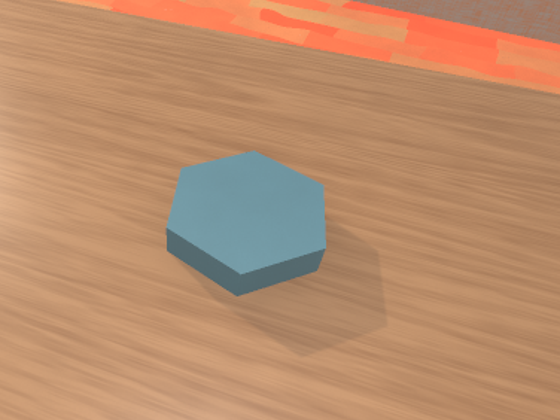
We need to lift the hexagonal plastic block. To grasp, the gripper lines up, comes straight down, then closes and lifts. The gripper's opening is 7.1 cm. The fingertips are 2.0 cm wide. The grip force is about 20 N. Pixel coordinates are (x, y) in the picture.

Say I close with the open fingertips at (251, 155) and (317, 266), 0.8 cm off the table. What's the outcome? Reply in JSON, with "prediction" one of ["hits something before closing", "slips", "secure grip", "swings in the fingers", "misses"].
{"prediction": "secure grip"}
